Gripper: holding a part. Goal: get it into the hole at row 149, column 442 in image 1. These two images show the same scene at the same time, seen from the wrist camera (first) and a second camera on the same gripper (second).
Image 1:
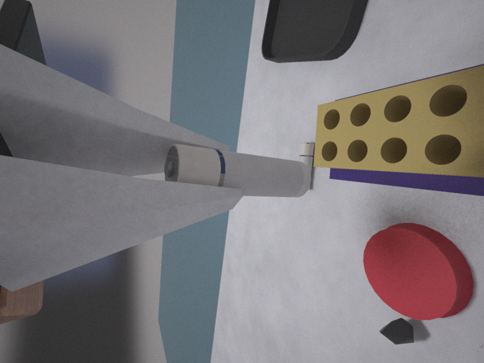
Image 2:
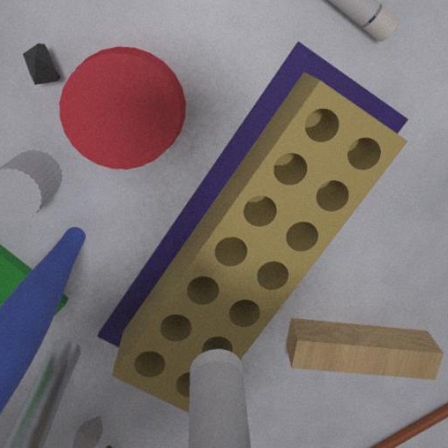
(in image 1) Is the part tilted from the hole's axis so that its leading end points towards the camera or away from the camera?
away
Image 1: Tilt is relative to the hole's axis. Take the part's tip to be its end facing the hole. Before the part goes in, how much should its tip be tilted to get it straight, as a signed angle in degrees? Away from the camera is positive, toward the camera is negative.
-4°
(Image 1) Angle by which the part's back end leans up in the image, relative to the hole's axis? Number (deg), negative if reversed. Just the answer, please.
4
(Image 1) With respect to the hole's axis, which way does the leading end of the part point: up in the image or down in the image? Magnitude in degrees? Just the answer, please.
down, 4°
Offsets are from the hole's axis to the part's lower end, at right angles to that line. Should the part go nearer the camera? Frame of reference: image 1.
Yes
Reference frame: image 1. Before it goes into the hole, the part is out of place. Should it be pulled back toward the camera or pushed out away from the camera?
Pulled back
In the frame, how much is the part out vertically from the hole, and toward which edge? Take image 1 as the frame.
17 mm, toward the bottom edge
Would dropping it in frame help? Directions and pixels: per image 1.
No
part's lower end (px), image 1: (297, 179)
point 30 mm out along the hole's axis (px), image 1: (410, 145)
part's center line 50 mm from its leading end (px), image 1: (170, 168)
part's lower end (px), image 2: (216, 368)
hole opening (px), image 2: (231, 251)
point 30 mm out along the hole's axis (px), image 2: (234, 288)
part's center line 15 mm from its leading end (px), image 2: (218, 421)
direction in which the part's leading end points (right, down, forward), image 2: [-0.08, -0.32, 0.94]
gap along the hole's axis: 90 mm
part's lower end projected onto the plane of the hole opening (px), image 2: (212, 220)
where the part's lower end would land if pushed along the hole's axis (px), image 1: (420, 179)
